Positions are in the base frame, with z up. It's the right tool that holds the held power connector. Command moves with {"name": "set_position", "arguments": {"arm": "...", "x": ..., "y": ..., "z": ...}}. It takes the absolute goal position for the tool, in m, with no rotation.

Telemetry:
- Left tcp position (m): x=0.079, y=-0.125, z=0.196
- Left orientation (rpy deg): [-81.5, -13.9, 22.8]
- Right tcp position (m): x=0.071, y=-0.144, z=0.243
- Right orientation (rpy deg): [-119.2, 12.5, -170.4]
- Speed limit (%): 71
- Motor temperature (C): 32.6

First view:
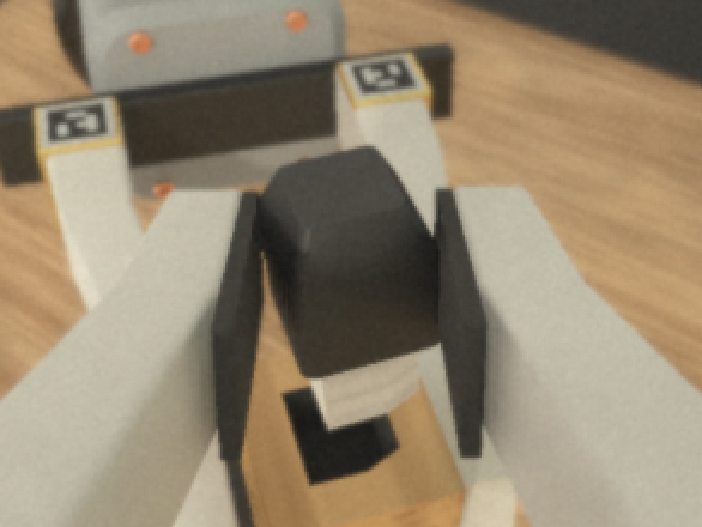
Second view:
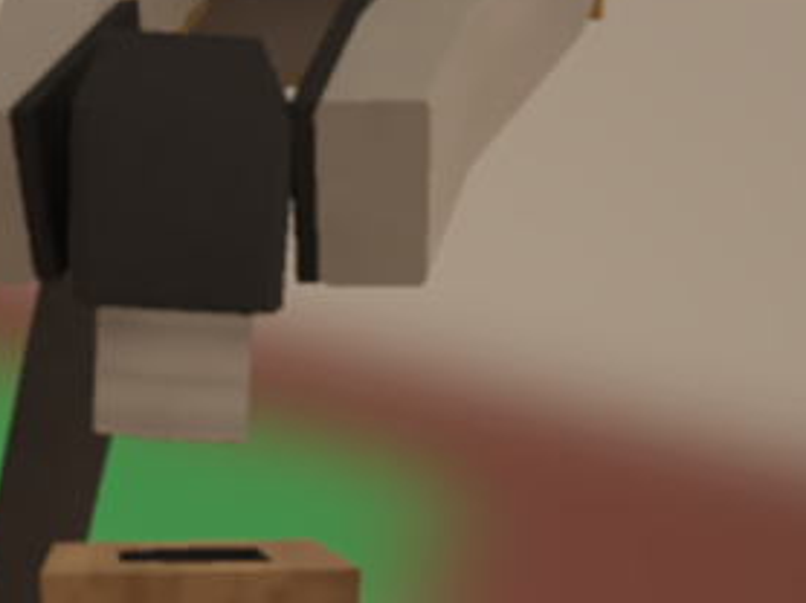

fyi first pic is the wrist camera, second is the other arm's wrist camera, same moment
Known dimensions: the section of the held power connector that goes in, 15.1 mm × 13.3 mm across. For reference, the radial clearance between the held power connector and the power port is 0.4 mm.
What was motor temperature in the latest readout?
32.6 C
